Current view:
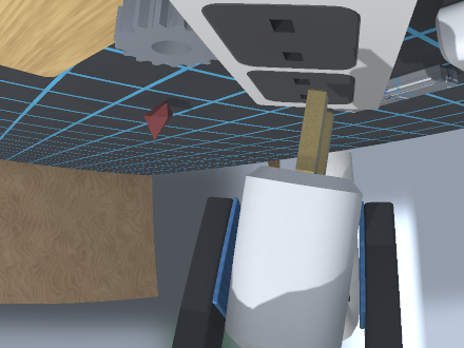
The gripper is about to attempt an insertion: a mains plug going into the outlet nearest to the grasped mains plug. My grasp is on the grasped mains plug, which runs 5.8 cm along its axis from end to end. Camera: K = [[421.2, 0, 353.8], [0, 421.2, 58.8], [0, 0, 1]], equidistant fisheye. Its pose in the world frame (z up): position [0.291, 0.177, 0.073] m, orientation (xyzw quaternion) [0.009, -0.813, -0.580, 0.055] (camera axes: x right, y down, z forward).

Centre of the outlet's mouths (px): [288, 42]
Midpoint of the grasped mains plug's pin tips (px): [323, 103]
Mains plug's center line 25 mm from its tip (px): [307, 204]
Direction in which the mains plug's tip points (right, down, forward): [0.13, -0.94, 0.32]
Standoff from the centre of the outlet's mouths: 0.0157 m
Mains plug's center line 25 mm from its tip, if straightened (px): [318, 205]
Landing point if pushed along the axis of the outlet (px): [326, 44]

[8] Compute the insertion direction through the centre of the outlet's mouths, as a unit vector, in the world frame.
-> [-0.11, -0.01, -0.99]

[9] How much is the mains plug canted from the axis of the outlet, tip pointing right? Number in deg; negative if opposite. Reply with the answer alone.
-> 6

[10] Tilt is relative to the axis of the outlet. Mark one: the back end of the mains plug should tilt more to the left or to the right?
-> right

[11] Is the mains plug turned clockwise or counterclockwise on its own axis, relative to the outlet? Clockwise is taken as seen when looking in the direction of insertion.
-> Counterclockwise

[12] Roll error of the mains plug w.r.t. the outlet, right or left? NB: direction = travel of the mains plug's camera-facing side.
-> Left

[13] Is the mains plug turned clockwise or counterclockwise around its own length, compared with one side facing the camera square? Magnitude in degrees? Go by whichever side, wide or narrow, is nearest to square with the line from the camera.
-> 7° counterclockwise

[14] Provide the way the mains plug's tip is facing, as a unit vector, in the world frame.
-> [-0.21, -0.01, -0.98]
